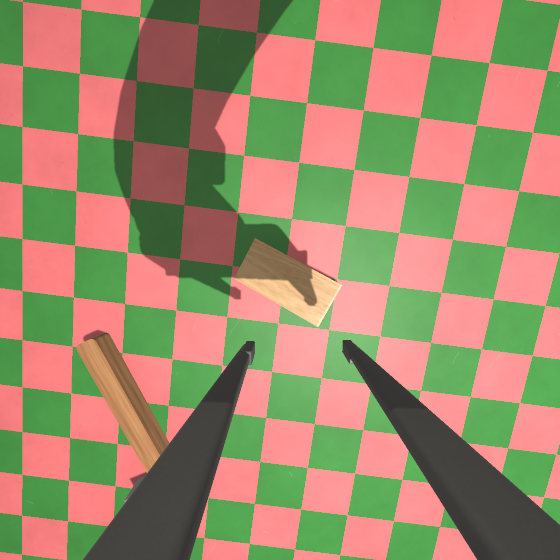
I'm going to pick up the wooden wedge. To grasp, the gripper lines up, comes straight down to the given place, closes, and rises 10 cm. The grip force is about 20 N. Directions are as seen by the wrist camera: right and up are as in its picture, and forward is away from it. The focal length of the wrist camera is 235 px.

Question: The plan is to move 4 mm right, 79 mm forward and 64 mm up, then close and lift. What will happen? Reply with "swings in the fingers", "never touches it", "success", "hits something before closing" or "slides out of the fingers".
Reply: slides out of the fingers
